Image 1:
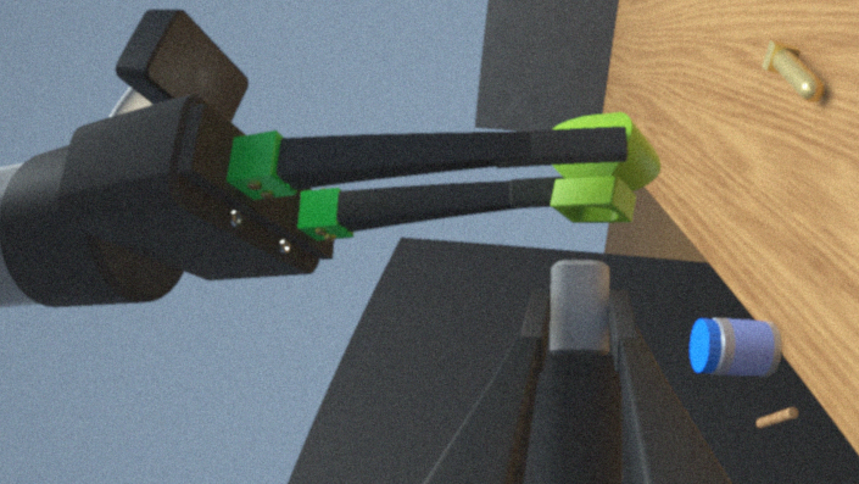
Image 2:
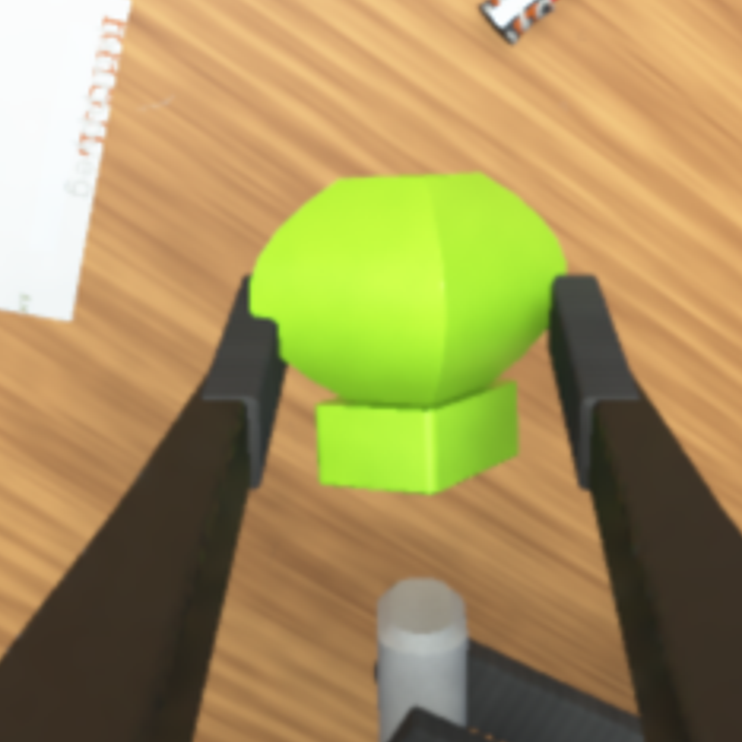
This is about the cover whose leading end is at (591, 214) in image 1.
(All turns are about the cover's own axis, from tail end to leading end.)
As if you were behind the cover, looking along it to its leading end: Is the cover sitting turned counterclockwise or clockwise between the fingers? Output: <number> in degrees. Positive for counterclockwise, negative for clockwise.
-28
